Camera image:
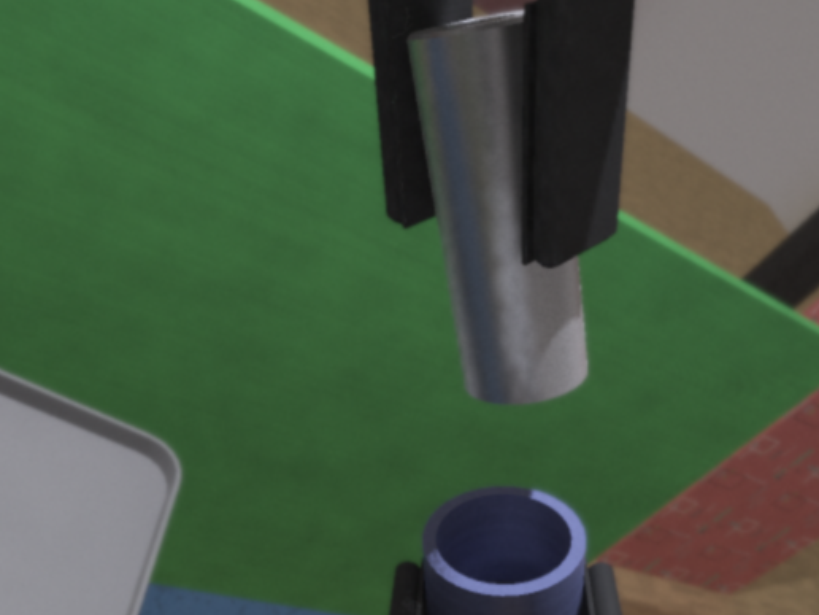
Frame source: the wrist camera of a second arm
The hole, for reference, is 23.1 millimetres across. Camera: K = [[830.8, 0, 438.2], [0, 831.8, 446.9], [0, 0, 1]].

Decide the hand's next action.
Swing the held part's back end 7° right and 5° towards the camera, pivoting on its tip. Shift the held part 3.6 mm left and 15.5 mm towards the camera. Then slide it straight in.

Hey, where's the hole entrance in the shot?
(503, 536)

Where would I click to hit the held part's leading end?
(525, 375)

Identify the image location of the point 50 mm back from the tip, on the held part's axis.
(484, 53)

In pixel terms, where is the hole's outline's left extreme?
(435, 535)

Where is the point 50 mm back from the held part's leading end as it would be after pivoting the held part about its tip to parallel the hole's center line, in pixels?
(529, 53)
